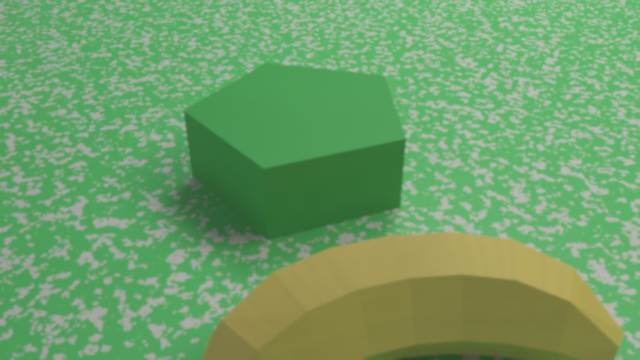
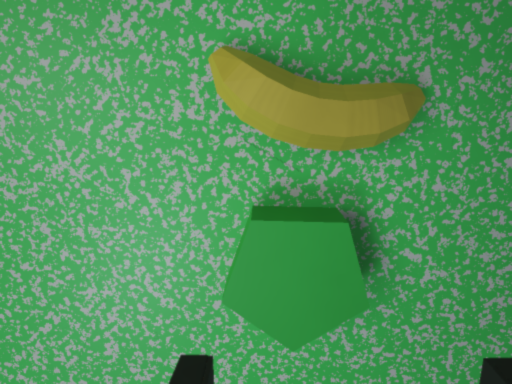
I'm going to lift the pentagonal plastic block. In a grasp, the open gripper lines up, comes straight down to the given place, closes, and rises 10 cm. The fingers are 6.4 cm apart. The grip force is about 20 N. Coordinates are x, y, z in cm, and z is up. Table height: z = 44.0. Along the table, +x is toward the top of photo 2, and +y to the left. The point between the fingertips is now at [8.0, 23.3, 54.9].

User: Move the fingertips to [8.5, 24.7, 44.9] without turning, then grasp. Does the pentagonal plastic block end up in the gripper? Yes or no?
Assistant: No

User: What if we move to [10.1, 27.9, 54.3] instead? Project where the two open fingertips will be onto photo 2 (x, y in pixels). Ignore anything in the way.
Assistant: [32, 284] and [289, 285]

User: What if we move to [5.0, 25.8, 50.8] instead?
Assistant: [166, 365] and [337, 366]
